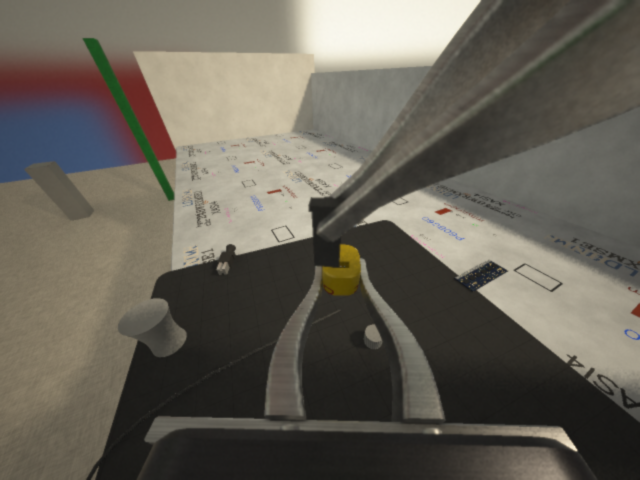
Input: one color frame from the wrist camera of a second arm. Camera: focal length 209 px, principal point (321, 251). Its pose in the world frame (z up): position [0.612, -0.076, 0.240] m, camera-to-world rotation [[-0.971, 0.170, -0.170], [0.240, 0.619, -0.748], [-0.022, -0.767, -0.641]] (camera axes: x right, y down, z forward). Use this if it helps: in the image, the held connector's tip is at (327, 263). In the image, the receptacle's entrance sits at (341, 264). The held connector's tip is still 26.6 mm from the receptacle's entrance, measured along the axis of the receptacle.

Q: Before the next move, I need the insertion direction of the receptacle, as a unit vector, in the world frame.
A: [-0.01, -0.05, -1.00]
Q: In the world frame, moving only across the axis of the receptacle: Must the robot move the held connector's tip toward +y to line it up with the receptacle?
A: no
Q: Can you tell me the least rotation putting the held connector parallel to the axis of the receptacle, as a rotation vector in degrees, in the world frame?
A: [0, 0, 0]
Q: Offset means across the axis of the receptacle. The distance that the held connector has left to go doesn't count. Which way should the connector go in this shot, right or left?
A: It should go right.
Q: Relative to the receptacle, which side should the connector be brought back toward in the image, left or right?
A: Right
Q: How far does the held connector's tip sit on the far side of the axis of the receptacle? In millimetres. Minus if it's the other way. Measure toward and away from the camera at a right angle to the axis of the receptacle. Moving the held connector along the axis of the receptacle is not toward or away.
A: -25.1
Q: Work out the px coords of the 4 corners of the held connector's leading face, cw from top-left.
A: (316, 258), (339, 259), (339, 268), (314, 266)
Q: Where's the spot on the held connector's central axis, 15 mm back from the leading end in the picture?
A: (327, 230)
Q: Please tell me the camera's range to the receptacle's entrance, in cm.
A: 11.4 cm
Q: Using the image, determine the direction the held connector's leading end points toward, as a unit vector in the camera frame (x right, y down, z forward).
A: [0.02, 0.74, 0.68]
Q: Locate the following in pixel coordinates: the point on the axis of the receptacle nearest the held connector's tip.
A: (343, 224)
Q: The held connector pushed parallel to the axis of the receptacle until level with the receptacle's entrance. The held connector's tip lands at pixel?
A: (327, 303)
